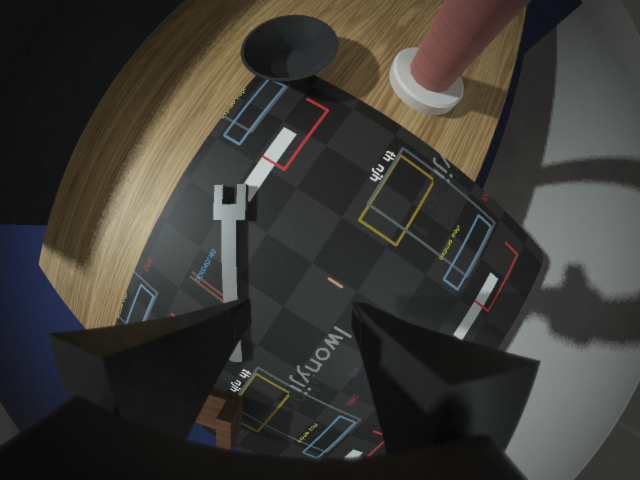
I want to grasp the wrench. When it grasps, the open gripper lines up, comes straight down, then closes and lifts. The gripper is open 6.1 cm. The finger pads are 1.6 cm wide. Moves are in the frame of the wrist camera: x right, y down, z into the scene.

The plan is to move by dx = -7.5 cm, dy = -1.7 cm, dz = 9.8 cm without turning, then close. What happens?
It's held firmly, and lifts cleanly.

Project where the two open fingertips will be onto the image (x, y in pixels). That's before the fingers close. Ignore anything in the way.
(206, 265) and (262, 268)

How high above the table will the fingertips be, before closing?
0.4 cm

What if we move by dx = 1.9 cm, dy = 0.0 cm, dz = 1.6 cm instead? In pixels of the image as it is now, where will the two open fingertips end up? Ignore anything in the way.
(284, 306) and (376, 306)

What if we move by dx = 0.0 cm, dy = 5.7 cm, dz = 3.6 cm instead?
(267, 365) and (343, 367)

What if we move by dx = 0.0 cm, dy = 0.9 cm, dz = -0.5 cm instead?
(249, 327) and (352, 330)

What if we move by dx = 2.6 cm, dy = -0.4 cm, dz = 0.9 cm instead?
(295, 302) and (390, 302)
